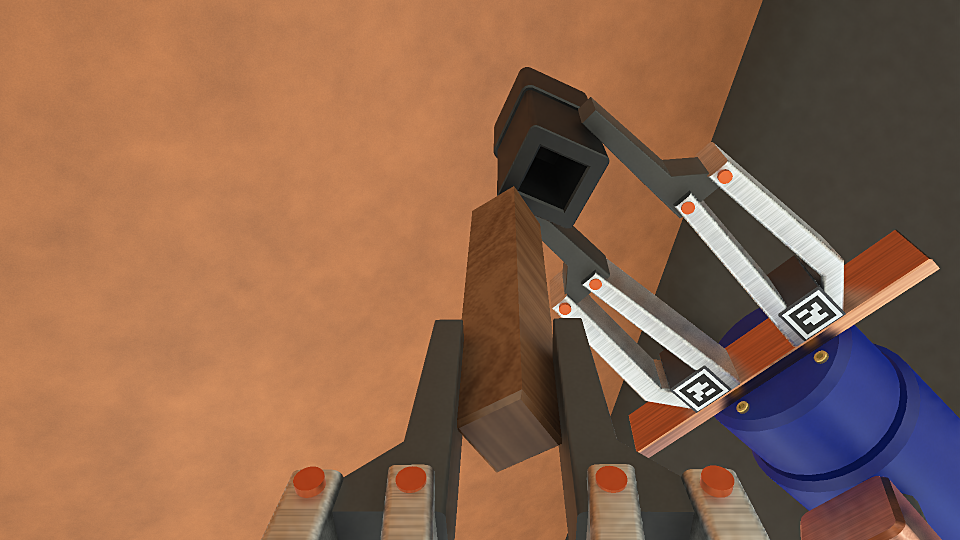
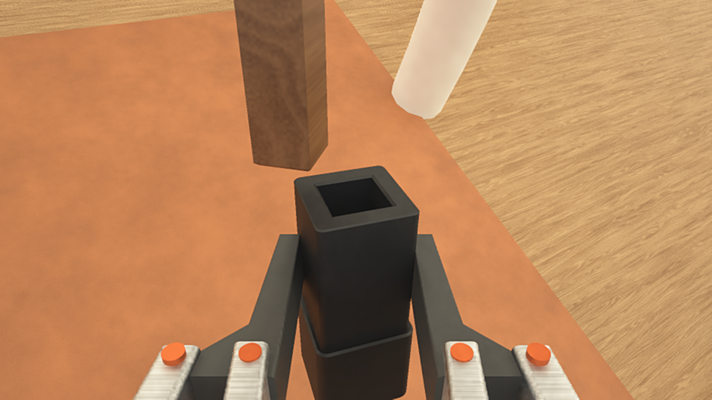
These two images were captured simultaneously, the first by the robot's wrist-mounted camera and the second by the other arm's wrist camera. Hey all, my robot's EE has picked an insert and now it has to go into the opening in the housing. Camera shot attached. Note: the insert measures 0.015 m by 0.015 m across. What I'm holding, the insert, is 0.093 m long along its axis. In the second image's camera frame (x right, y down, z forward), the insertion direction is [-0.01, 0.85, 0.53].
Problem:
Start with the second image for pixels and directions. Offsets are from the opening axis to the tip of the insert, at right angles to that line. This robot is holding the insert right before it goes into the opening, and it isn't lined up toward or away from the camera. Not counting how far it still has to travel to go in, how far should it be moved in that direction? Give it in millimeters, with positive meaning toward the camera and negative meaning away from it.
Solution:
+6 mm
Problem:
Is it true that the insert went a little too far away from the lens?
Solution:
Yes
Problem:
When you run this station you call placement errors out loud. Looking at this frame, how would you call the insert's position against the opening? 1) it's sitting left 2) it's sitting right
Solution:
1
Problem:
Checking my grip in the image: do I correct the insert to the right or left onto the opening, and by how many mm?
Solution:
Right, 16 mm
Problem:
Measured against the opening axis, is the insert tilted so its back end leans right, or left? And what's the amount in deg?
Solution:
0 deg
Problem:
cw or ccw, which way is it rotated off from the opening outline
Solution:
cw
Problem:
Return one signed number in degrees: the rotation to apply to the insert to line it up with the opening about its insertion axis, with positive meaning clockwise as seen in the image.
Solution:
-33
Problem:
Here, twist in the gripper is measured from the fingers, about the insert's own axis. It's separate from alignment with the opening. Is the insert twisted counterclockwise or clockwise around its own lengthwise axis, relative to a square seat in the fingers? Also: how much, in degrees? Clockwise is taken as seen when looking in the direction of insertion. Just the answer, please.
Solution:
Counterclockwise, 32 deg
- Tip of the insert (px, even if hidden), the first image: [506, 216]
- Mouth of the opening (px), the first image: [552, 179]
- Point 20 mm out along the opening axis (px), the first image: [557, 206]
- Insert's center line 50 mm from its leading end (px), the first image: [507, 306]
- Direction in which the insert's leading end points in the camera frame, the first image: [0.03, -0.50, 0.86]
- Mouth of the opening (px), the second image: [353, 194]
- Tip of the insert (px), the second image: [292, 156]
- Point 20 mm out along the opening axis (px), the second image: [354, 123]
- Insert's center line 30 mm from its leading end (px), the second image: [284, 38]
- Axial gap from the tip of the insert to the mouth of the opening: 8 mm
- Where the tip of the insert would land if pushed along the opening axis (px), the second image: [294, 184]
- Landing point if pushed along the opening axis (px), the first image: [506, 204]
